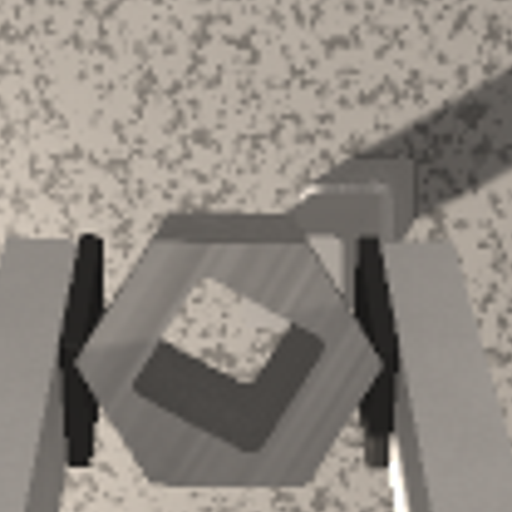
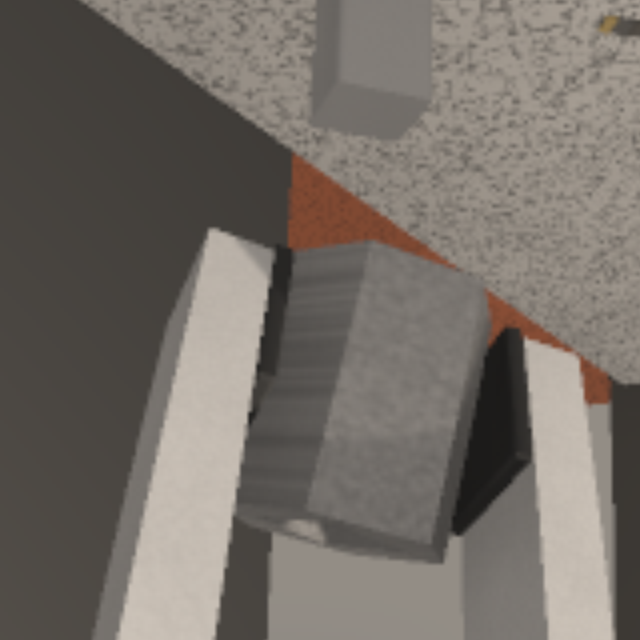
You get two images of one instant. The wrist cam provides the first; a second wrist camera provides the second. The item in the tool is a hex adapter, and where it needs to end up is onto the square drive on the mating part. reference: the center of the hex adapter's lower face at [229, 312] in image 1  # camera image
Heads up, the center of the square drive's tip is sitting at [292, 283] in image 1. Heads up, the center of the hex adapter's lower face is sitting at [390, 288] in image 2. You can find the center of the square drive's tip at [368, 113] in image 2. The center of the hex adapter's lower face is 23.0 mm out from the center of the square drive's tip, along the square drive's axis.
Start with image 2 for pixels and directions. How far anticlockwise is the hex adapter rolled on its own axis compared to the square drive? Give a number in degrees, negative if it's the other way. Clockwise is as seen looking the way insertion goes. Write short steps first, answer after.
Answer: Across its leading end, its midline runs from [313, 296] to [478, 279]
Matched to the square drive, that would run from [355, 316] to [433, 256]
So it's rolled about 30° clockwise
=> -30
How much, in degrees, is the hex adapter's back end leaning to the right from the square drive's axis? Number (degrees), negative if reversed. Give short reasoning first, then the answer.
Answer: Leading end at [390, 288]
30 mm back along its center line: [333, 531]
If it were straight, that would be at [384, 539]
The difference has a component of 51.7 px to the left
At about 8.97 px/mm, that's 51.7 / 8.97 = 5.8 mm
Its back end leans asin(5.8 / 30) = 11° that way, so its leading end points to the right
=> -11
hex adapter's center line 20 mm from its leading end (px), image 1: [229, 346]
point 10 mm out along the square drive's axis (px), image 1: [279, 296]
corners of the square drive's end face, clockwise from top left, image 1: [243, 235], [341, 237], [341, 330], [243, 328]
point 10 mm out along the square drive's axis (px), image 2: [366, 184]
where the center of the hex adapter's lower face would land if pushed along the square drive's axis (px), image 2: [394, 119]
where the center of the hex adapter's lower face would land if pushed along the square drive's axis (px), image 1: [264, 281]
